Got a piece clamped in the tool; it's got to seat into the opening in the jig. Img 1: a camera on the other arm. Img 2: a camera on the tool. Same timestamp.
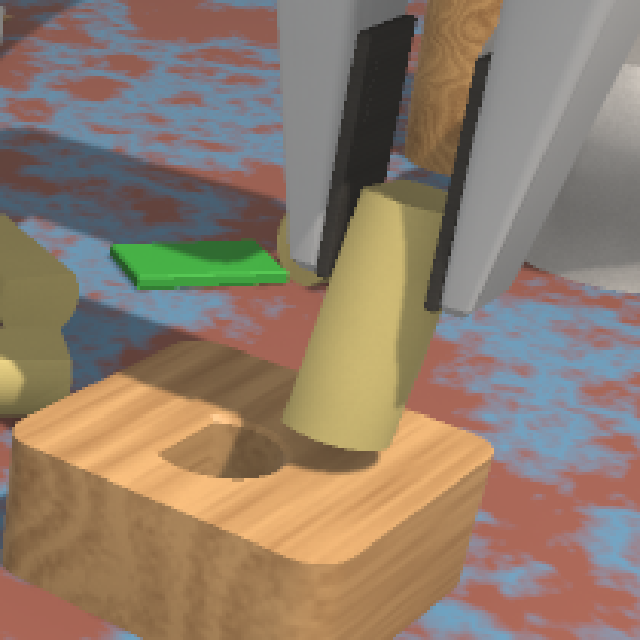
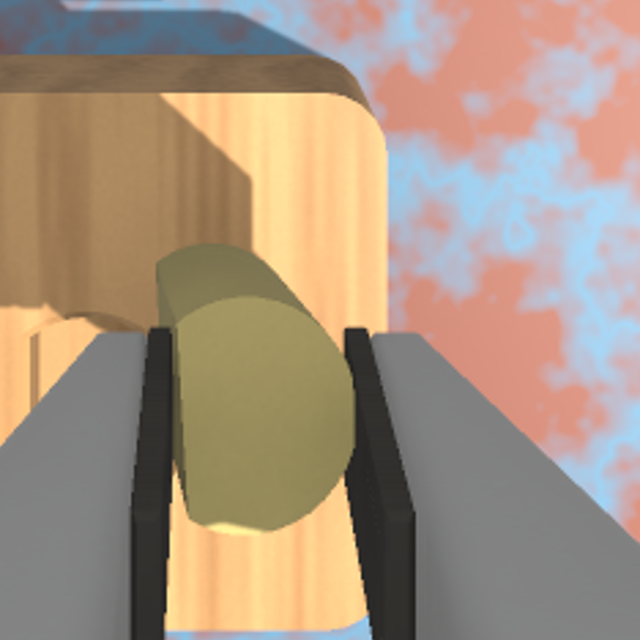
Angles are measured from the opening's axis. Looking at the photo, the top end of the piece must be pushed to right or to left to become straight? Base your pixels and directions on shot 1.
left
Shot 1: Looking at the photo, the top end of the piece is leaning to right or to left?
right
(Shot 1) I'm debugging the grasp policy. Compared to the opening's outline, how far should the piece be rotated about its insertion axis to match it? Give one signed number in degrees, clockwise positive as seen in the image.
3°
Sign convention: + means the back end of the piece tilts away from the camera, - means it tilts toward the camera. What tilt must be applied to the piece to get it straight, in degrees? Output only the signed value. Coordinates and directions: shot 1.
-6
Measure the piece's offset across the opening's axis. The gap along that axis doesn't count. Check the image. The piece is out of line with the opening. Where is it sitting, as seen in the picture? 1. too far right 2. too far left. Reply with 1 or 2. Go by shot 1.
1
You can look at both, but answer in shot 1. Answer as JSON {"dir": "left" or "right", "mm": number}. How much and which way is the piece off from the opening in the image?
{"dir": "right", "mm": 17.0}
